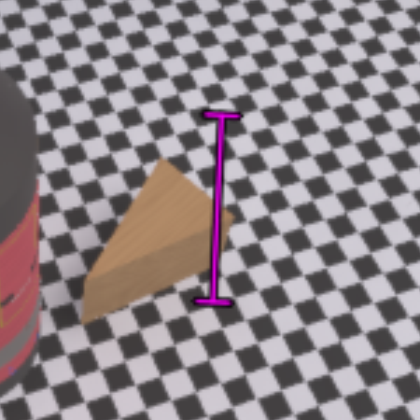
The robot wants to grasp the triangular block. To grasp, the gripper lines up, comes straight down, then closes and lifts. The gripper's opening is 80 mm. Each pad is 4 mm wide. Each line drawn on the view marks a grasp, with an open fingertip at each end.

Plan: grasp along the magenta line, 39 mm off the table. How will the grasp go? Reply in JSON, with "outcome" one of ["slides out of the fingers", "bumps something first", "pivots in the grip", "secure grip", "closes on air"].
{"outcome": "closes on air"}
